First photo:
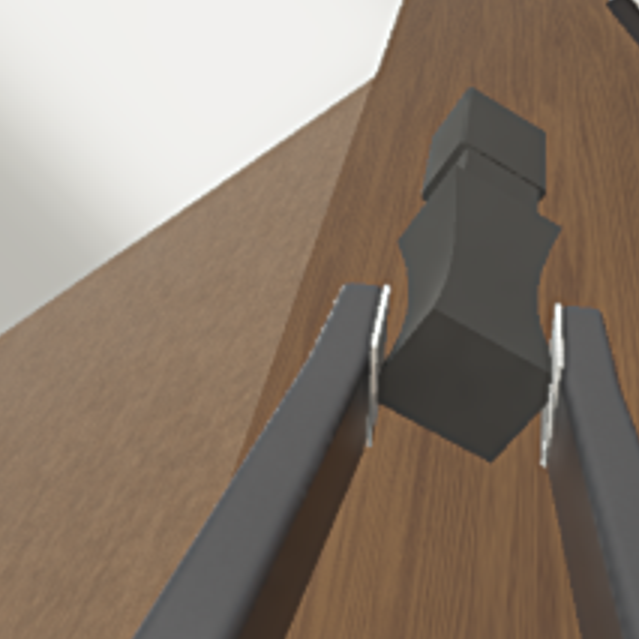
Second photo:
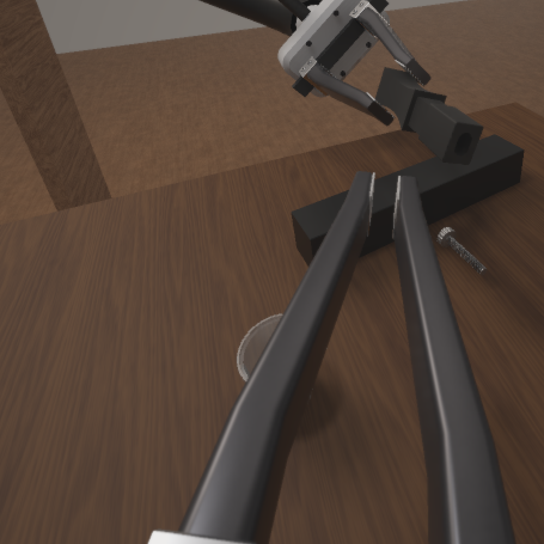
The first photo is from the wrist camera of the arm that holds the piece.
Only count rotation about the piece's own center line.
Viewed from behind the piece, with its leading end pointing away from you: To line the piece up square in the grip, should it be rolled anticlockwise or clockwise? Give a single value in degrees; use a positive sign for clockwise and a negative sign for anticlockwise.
-28
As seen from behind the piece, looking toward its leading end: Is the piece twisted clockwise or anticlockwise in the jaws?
Clockwise
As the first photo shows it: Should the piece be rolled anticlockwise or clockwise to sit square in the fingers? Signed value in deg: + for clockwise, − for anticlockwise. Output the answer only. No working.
-28
